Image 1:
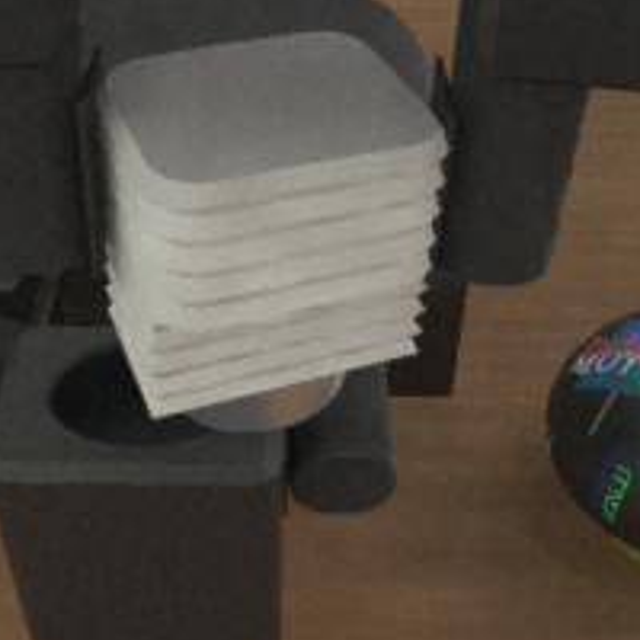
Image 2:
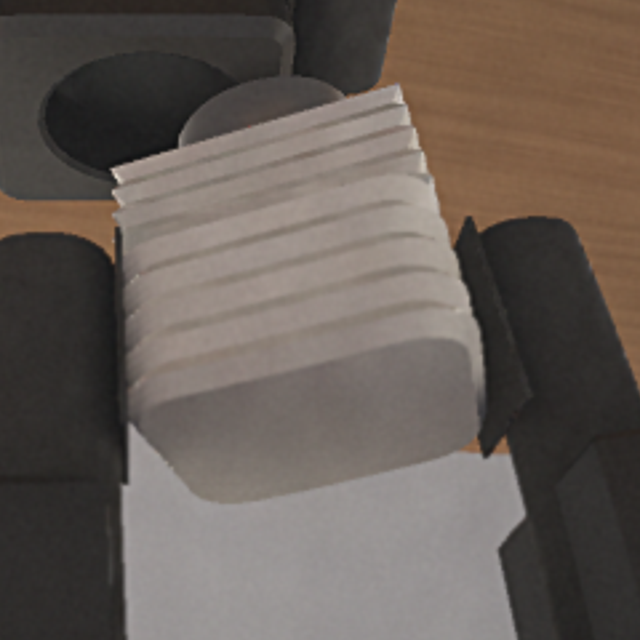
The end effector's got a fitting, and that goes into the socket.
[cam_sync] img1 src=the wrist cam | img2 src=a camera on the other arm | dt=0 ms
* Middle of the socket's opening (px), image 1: [147, 388]
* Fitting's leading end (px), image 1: [259, 385]
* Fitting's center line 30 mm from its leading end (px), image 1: [265, 164]
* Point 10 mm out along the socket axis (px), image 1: [139, 320]
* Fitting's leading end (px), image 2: [264, 127]
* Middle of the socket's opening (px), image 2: [147, 122]
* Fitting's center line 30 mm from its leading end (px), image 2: [307, 360]
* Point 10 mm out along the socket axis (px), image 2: [148, 185]
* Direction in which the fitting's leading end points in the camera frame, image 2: [-0.04, -0.73, 0.68]
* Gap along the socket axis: 0.6 mm
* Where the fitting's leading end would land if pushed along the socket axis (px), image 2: [264, 123]
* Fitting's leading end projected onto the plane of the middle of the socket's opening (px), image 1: [259, 389]
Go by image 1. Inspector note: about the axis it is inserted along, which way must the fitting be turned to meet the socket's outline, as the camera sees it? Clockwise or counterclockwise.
clockwise
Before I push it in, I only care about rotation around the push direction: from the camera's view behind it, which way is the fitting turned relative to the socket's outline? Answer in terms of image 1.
Counterclockwise
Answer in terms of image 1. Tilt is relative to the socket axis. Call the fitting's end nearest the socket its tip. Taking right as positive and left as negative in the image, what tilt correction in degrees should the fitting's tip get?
2°
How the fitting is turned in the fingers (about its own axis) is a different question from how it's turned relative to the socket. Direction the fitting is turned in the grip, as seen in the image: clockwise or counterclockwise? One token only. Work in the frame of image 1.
counterclockwise
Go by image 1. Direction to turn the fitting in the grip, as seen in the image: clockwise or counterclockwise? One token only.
clockwise
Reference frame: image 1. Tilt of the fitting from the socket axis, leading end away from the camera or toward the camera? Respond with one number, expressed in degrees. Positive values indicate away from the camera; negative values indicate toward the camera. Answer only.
+4
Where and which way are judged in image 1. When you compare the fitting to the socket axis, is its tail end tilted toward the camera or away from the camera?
Toward
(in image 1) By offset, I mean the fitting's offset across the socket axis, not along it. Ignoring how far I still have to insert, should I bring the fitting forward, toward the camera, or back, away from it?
I should bring it back.
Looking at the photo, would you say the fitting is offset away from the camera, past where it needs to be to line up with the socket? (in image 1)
No
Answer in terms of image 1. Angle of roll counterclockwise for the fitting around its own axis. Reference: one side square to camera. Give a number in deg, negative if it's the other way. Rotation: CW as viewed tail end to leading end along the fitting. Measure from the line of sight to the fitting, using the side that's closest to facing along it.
+21
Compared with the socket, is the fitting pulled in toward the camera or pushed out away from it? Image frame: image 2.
Pushed out
